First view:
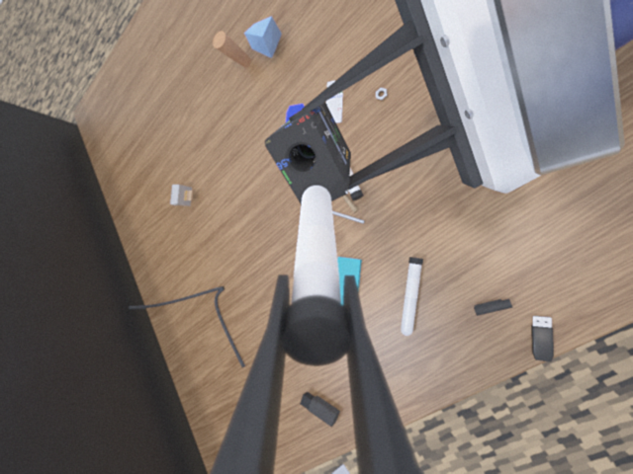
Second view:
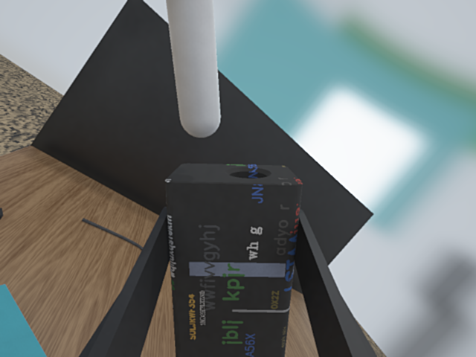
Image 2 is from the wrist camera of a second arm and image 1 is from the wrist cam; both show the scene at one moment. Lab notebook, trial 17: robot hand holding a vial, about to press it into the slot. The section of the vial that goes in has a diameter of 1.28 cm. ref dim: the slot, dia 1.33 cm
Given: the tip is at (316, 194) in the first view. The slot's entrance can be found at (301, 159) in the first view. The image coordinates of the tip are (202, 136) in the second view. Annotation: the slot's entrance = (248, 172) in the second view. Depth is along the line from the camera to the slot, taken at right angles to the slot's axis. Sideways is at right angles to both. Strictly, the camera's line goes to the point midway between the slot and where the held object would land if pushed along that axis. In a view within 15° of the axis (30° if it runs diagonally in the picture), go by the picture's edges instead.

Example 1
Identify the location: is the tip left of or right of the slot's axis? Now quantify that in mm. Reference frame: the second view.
left, 15.7 mm

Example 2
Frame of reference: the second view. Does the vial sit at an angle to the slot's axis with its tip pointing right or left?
right

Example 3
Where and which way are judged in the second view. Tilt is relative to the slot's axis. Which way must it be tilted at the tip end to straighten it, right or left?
left

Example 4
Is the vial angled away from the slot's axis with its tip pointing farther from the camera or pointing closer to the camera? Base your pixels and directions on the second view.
farther
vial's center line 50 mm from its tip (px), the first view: (316, 252)
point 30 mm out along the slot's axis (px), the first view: (290, 179)
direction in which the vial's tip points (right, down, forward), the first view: [0.00, -0.49, 0.87]
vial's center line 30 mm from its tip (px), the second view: (192, 31)
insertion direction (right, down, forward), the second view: [-0.03, 0.96, 0.27]
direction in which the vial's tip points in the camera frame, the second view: [0.04, 0.93, 0.36]
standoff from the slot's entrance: 11.8 mm
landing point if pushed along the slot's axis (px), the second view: (202, 171)
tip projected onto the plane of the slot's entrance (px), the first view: (319, 186)
